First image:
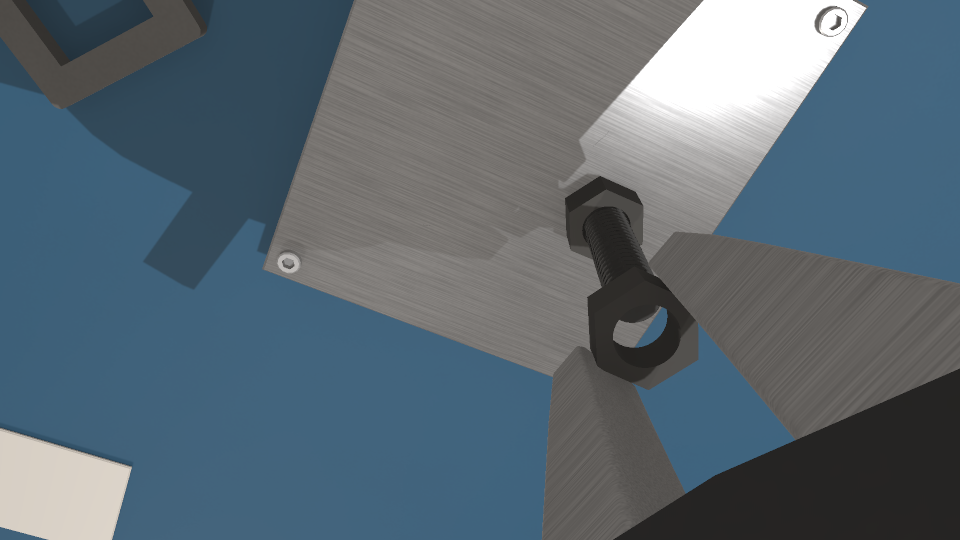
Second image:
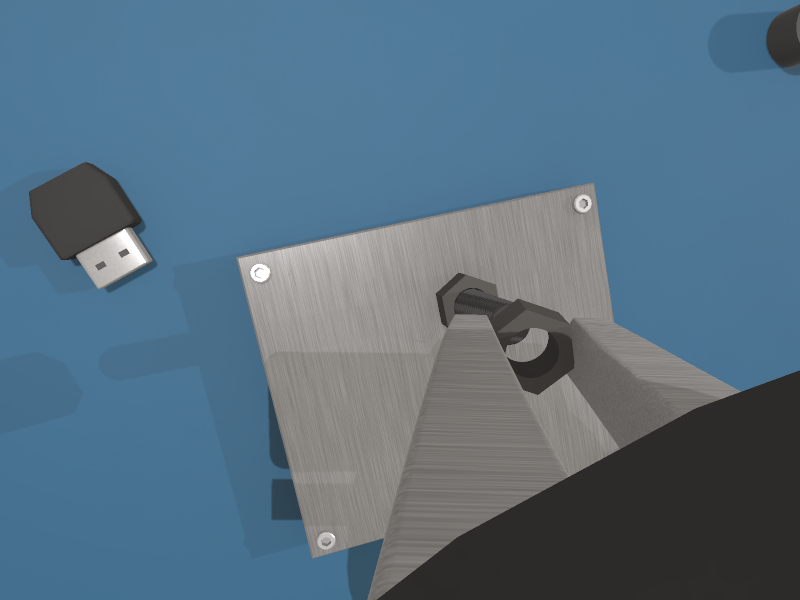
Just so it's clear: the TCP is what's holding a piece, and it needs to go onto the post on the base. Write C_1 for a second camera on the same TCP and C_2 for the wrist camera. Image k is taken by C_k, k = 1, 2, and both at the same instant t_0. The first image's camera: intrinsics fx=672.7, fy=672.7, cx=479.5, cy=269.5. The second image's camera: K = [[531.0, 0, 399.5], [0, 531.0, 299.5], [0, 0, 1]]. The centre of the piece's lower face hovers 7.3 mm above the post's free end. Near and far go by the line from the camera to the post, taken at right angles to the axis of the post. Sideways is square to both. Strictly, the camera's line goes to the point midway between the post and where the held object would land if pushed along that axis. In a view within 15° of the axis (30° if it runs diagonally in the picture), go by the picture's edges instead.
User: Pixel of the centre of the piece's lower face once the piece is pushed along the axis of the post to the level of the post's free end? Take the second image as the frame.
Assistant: (511, 332)

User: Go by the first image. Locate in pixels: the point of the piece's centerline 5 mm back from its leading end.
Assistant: (642, 328)

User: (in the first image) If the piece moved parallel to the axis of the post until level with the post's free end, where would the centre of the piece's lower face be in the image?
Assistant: (627, 296)

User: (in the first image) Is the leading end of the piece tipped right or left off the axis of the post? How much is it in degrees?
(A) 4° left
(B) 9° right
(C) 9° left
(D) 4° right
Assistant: A

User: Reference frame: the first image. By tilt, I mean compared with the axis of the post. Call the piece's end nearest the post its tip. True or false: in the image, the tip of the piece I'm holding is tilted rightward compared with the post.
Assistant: False

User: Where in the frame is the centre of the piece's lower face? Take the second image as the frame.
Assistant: (523, 338)

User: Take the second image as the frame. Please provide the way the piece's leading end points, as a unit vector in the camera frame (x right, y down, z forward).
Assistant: [0.02, -0.27, 0.96]

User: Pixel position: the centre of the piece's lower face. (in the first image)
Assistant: (635, 318)

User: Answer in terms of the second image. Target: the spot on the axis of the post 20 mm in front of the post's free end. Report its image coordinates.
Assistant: (548, 341)

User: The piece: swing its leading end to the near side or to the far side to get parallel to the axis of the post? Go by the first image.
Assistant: near side

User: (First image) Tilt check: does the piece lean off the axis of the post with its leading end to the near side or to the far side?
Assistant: far side

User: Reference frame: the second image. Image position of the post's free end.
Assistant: (511, 324)

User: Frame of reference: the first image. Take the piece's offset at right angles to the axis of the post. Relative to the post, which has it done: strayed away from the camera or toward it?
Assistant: toward

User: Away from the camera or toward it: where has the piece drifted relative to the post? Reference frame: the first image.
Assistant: Toward it

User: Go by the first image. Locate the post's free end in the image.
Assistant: (635, 301)

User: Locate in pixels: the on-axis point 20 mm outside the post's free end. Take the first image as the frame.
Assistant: (662, 368)

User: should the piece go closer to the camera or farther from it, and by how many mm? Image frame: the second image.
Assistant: closer to the camera, 0.9 mm
